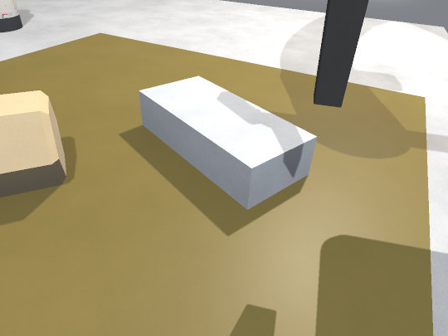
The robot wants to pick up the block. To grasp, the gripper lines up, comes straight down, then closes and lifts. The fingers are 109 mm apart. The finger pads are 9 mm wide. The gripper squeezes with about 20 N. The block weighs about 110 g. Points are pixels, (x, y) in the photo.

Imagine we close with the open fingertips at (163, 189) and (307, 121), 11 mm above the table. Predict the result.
It's held firmly, and lifts cleanly.
